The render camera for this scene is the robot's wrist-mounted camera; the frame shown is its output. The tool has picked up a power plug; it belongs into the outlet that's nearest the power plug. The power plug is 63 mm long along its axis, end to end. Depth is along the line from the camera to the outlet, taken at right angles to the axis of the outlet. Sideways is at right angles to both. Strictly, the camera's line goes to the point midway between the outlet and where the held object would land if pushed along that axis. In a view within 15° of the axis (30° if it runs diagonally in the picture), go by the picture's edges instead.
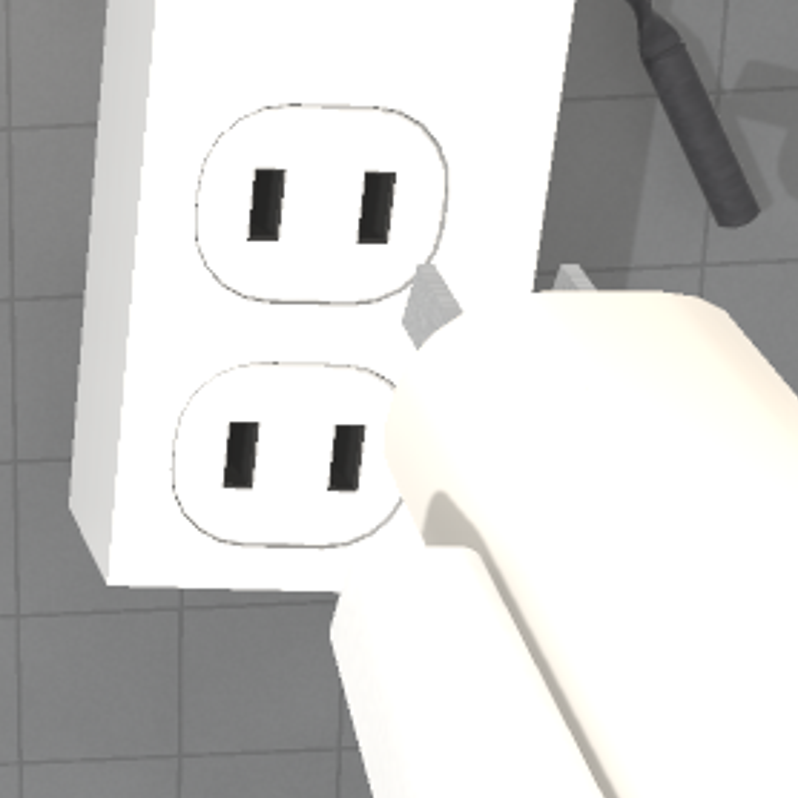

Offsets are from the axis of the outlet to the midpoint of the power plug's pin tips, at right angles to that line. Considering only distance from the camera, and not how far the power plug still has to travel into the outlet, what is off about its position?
It is too far from the camera
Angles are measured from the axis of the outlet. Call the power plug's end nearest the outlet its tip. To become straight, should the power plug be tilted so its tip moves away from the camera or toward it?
It should be tilted so its tip moves away from the camera.
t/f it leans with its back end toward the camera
false
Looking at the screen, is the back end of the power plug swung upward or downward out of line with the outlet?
downward
